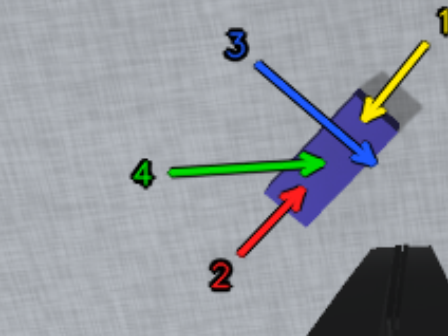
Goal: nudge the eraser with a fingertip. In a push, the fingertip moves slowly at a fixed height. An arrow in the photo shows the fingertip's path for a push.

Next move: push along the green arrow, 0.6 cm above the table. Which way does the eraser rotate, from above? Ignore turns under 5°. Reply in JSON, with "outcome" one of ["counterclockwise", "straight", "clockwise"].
{"outcome": "counterclockwise"}
